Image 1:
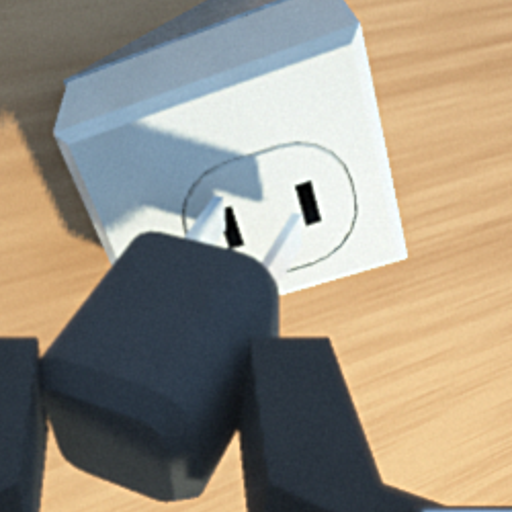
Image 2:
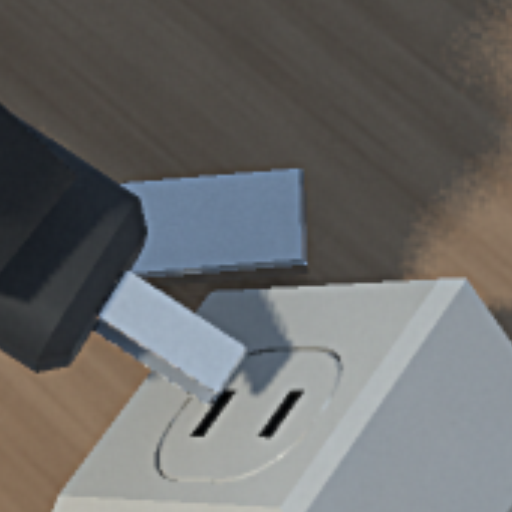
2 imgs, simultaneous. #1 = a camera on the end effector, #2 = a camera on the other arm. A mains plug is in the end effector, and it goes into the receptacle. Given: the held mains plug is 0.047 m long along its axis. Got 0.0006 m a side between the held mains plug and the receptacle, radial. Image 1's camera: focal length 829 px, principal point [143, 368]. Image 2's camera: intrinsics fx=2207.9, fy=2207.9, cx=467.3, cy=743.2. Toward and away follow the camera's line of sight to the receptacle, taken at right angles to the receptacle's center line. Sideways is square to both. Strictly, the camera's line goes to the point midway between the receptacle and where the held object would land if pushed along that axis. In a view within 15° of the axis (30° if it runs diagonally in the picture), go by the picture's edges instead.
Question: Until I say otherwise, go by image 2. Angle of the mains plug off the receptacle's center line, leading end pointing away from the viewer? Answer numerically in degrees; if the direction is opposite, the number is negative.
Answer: -26

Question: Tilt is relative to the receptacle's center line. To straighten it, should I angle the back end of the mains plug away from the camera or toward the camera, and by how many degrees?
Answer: Toward the camera, 26 degrees
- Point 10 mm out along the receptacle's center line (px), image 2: [197, 353]

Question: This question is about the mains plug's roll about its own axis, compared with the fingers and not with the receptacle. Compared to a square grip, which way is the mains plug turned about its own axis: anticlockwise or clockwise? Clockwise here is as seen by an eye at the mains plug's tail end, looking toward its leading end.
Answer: Anticlockwise
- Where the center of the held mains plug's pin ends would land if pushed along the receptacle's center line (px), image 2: [247, 401]
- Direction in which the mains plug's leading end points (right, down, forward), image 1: [0.47, -0.70, 0.54]

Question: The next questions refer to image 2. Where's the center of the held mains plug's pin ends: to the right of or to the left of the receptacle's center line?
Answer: Right

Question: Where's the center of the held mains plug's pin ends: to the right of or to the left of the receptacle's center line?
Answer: Right
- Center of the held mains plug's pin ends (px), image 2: [228, 378]
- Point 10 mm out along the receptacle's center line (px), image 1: [275, 246]
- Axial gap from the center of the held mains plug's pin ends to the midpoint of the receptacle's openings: 3.9 mm
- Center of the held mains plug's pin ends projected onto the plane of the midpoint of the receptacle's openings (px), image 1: [256, 208]
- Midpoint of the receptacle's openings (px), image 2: [246, 413]
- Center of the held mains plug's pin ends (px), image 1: [258, 219]
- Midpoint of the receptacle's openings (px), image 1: [269, 216]

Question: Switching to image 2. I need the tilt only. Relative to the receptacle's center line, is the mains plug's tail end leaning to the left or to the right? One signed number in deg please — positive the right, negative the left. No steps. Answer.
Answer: -18
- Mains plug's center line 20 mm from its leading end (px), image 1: [202, 304]
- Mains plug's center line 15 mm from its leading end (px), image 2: [119, 308]

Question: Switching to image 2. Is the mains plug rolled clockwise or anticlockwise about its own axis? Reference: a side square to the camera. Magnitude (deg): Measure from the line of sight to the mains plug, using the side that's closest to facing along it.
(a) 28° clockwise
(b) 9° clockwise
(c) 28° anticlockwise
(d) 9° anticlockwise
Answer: d

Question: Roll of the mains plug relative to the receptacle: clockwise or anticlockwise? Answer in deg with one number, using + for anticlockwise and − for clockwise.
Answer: -16
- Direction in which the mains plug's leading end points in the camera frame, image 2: [0.83, 0.52, 0.19]

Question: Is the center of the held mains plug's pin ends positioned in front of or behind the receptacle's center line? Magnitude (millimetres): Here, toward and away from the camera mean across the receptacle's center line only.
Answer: Behind, 2.3 mm

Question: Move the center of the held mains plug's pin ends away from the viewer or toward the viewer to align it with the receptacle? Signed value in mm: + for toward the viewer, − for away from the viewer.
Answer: 2.3
